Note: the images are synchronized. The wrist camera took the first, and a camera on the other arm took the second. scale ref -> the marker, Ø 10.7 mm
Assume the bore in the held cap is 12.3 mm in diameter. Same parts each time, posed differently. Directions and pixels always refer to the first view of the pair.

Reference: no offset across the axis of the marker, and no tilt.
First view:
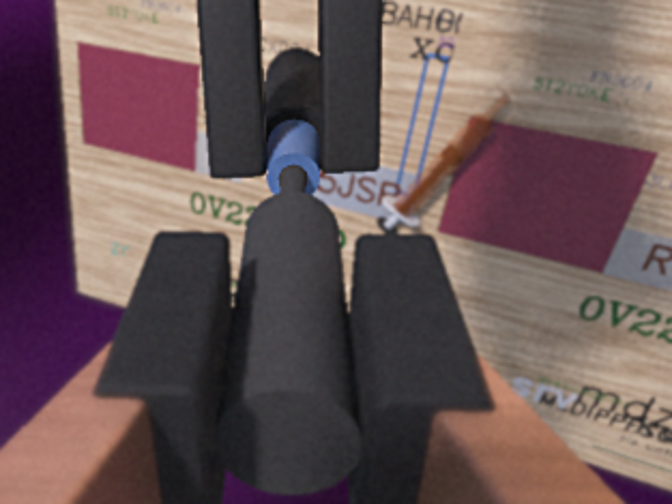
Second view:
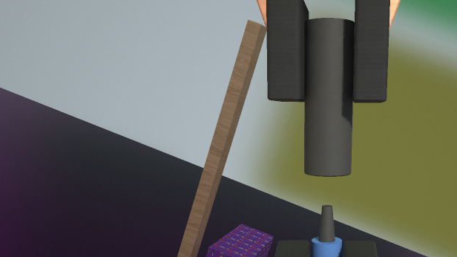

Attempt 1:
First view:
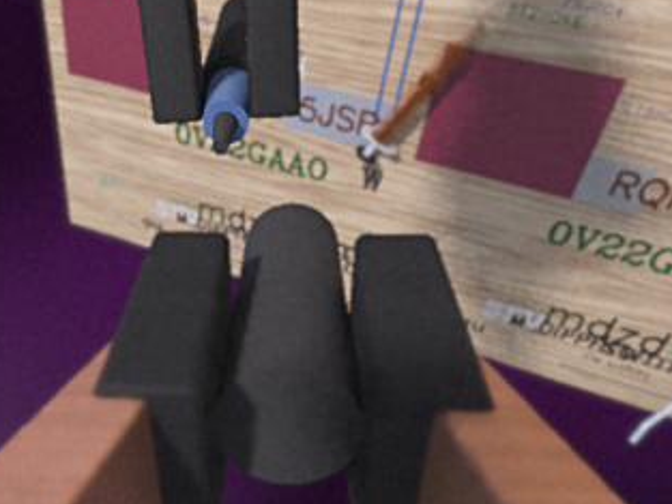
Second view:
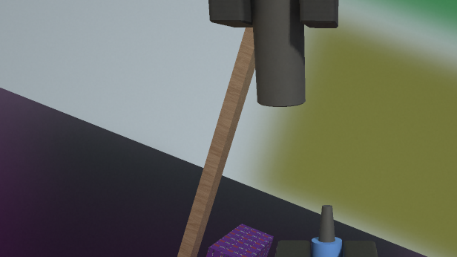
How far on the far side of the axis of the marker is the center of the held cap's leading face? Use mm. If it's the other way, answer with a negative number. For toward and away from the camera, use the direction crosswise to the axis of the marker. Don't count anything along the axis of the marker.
-1.1
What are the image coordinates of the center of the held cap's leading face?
(291, 246)
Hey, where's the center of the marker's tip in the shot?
(220, 148)

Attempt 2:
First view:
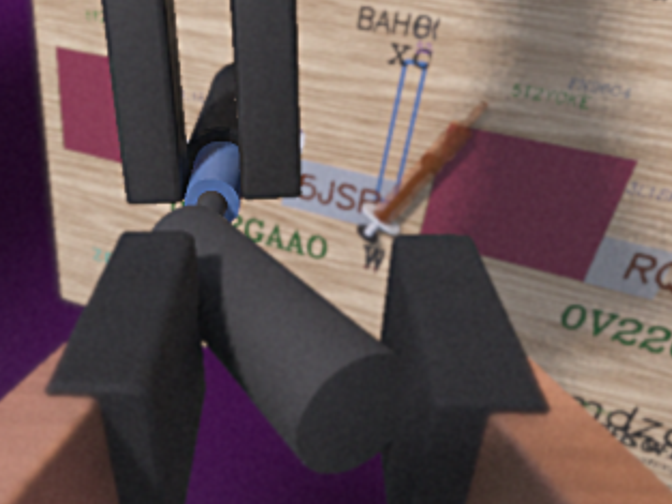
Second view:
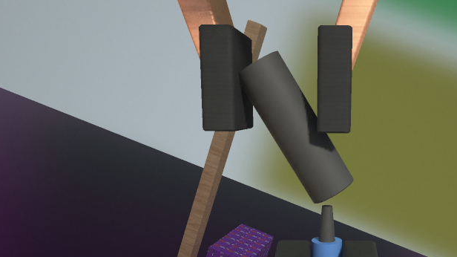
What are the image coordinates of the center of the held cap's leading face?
(187, 248)
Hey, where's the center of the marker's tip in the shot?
(204, 235)

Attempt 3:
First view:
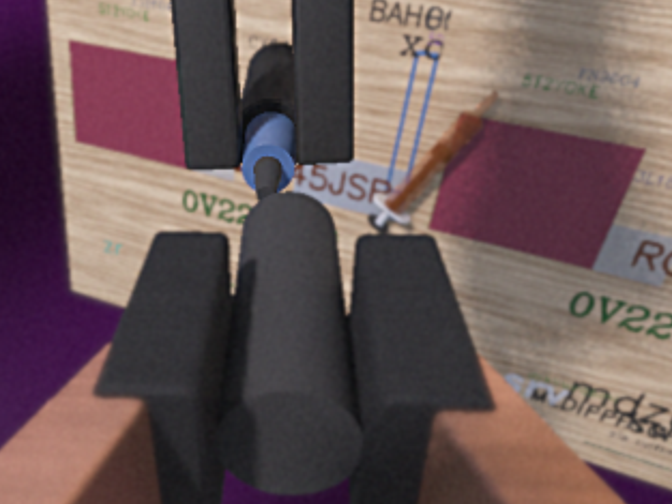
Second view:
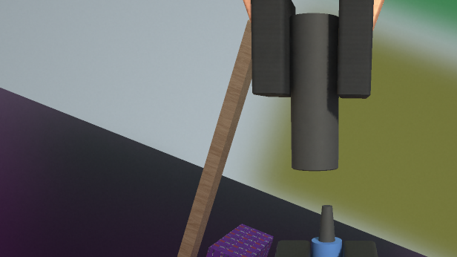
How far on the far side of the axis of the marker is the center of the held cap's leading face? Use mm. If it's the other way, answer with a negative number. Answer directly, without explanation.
0.8
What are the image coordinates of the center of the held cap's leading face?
(288, 233)
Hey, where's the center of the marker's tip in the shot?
(265, 195)

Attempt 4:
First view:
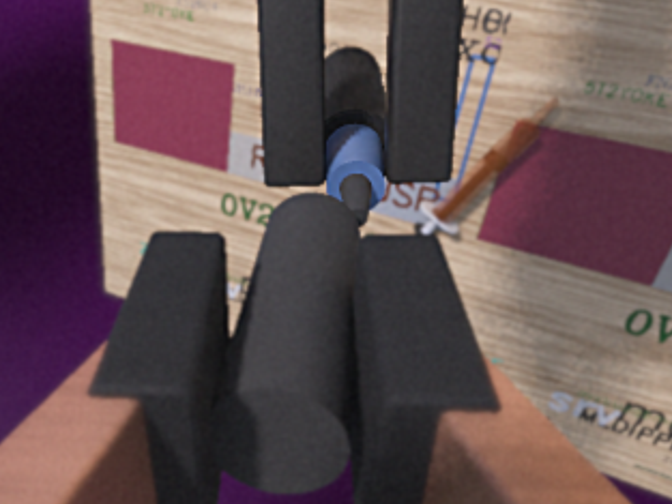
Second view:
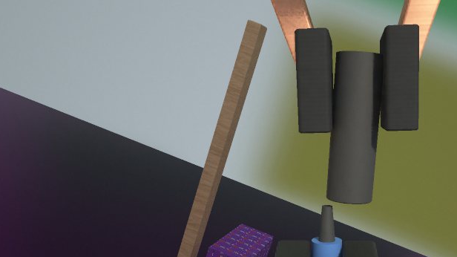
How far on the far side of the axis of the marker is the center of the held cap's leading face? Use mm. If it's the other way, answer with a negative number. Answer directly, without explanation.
1.7
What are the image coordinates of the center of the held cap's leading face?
(312, 234)
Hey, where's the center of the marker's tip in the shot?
(357, 218)

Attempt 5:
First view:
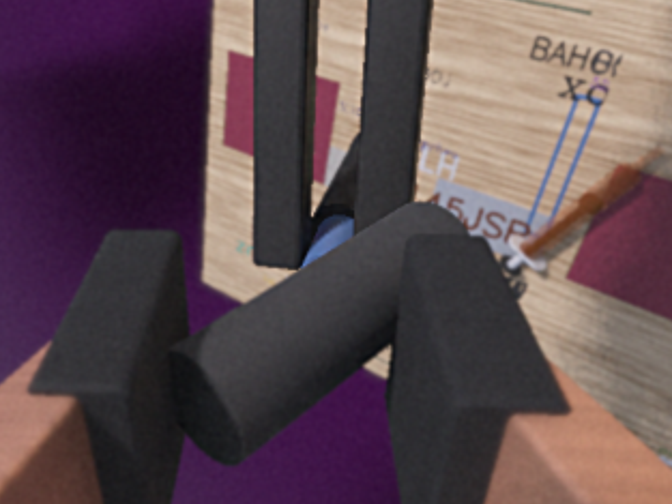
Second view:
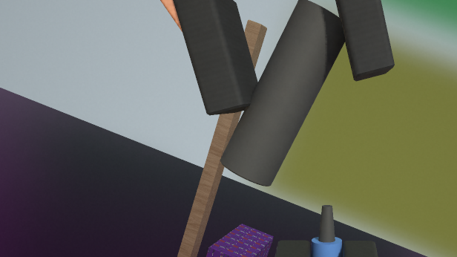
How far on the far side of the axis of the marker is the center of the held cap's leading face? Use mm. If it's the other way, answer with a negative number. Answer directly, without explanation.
-26.8
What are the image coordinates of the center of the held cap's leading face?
(430, 248)
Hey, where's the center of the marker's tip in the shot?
(310, 306)
